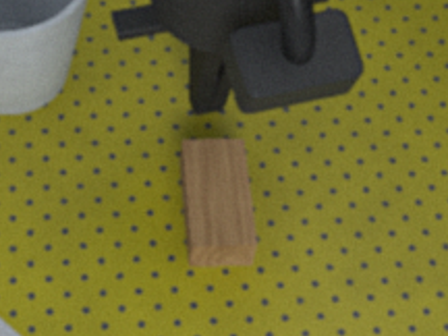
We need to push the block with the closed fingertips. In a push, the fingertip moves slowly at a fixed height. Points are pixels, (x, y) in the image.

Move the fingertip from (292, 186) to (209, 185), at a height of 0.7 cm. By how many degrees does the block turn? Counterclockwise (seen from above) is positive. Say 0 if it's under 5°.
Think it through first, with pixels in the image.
In the image, it goes mostly left.
The center of mass is at (216, 201).
The push's line passes above the center of mass.
Pushing left, above the center of mass, turns it counterclockwise.
Answer: 37
